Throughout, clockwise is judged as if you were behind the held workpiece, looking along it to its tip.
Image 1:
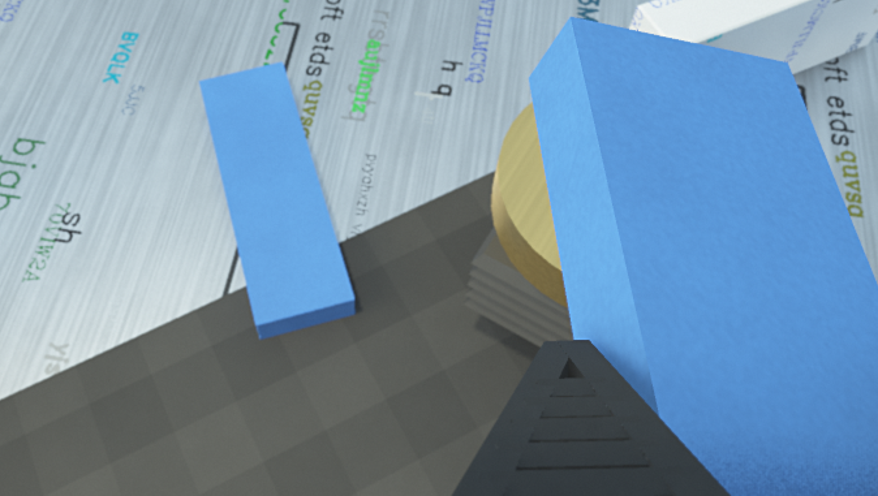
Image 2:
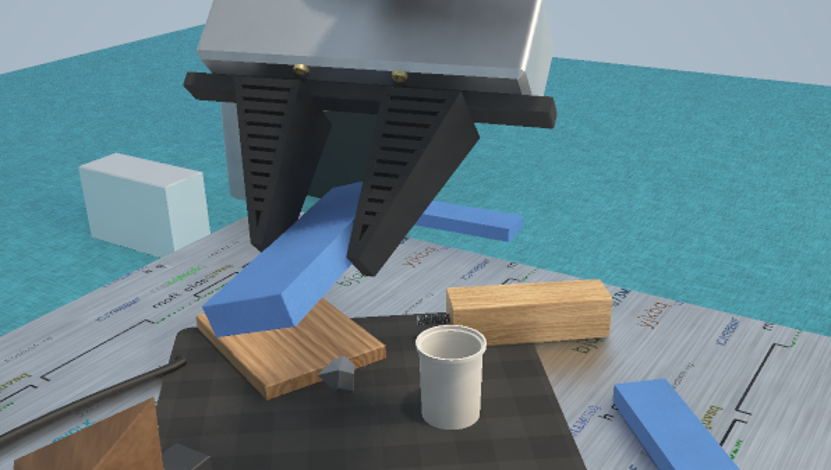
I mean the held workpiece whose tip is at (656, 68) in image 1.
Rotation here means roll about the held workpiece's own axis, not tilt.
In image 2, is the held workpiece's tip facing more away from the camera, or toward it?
Toward
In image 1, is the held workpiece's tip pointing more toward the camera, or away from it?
Away
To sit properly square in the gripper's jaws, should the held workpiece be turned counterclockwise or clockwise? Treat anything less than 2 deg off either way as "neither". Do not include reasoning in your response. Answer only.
Counterclockwise
